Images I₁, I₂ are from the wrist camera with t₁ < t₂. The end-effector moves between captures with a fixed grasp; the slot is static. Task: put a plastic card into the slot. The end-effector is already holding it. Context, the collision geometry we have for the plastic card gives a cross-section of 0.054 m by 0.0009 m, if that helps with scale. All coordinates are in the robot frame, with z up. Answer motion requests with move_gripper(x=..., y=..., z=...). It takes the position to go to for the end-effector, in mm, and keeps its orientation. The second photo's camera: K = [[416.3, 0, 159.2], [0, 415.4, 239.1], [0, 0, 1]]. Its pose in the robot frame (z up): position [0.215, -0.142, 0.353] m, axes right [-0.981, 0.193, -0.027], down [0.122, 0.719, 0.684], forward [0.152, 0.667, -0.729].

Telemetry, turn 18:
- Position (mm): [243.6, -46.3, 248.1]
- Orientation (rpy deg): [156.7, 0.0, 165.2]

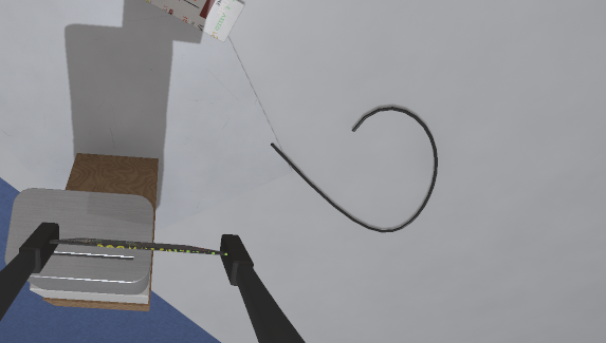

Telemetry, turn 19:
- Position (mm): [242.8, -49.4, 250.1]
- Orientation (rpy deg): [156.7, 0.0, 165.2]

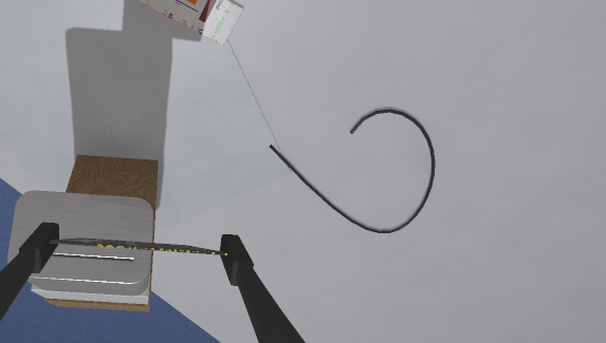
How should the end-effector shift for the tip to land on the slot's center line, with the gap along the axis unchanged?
move_gripper(x=270.5, y=-52.6, z=256.4)

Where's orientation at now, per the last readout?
[156.7, 0.0, 165.2]
